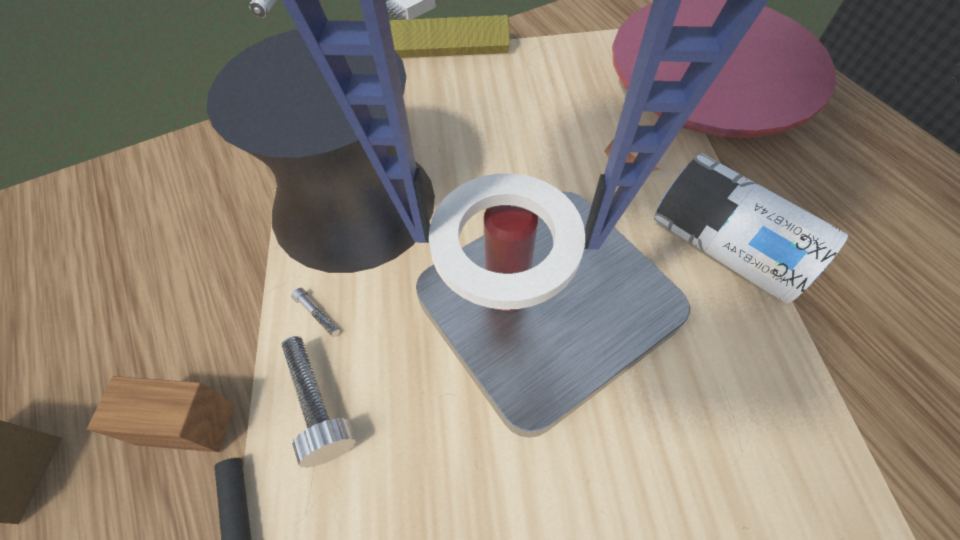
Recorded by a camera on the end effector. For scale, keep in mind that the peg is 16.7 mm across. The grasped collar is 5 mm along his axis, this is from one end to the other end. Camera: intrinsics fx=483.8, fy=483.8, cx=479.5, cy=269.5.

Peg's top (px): [510, 214]
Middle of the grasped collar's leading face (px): [506, 242]
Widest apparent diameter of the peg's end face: 42 px
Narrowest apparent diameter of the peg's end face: 34 px
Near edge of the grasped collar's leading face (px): [502, 309]
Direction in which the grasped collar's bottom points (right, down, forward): [0.02, 0.51, 0.86]
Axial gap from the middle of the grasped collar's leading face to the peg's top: 6.2 mm
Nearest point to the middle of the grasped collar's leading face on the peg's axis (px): [511, 201]
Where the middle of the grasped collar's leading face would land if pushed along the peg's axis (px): [505, 254]
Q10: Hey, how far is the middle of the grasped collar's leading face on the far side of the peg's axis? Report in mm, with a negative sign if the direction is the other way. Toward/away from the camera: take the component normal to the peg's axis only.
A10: -14.3
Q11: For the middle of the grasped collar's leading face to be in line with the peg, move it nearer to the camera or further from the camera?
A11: Further
